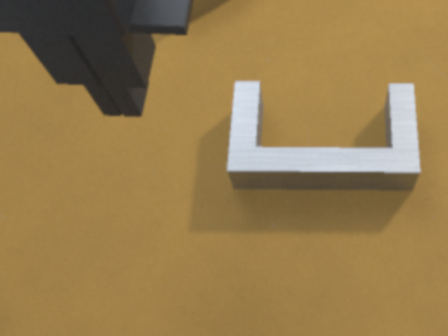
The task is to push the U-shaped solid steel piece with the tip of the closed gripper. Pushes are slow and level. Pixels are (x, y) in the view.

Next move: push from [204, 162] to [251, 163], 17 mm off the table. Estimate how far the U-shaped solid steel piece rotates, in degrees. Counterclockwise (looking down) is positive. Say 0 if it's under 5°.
0
